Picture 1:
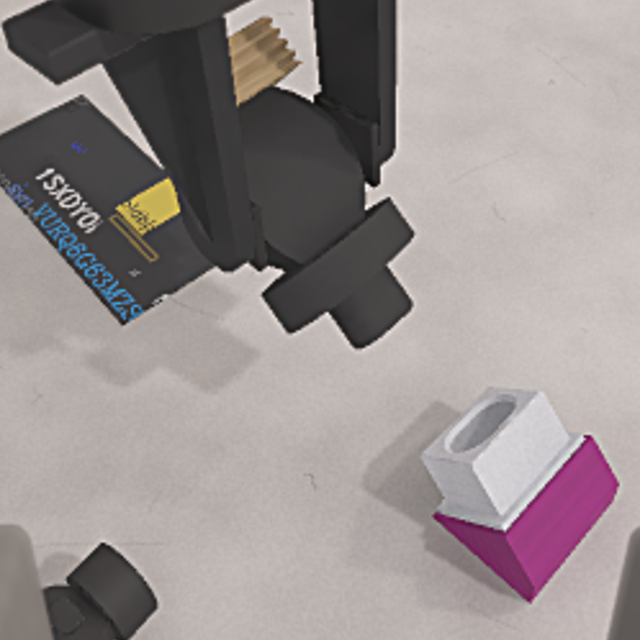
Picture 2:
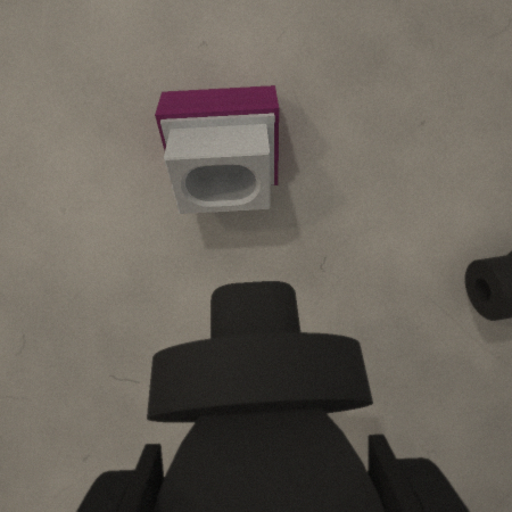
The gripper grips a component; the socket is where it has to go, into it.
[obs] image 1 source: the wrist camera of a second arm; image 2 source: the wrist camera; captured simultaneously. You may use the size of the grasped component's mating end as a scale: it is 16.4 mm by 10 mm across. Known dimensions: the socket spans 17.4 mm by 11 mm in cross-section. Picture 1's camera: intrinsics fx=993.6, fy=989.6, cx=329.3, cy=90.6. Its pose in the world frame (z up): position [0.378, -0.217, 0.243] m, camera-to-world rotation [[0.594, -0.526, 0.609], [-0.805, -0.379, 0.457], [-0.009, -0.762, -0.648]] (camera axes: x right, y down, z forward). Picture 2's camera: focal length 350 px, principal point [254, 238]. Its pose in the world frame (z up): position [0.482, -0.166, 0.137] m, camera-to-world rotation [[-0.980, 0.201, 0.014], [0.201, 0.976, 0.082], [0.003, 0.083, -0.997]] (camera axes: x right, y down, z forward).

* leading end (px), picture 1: [385, 326]
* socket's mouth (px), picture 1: [480, 422]
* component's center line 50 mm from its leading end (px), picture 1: [247, 131]
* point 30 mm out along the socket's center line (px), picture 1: [412, 304]
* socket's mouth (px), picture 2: [220, 186]
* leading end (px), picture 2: [253, 292]
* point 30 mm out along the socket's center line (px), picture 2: [216, 290]
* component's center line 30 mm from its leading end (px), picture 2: [264, 479]
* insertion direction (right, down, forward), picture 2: [-0.04, -0.74, 0.67]
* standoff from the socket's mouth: 29 mm
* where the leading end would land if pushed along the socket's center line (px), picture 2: [248, 194]
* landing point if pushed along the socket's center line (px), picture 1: [451, 441]
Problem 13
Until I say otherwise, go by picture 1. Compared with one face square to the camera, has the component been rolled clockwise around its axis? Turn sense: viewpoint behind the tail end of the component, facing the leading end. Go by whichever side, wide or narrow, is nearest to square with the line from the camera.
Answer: no
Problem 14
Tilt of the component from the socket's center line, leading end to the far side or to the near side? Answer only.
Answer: near side
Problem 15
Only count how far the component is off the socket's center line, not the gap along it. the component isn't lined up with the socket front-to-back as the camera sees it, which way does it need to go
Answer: back, away from the camera
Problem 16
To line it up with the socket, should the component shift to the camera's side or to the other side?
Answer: the other side
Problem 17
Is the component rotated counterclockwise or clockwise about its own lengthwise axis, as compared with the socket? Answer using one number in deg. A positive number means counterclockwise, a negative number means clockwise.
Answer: -0.4
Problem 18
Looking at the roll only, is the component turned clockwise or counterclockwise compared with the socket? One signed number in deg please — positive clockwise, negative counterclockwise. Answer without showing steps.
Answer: +0.4
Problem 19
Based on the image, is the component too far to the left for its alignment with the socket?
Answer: Yes
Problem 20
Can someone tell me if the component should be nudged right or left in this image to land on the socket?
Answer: It should be nudged right.
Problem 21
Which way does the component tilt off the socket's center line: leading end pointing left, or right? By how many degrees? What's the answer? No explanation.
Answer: right, 5.1 deg
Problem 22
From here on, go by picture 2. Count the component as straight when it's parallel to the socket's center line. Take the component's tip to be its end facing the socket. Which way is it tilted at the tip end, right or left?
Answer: left
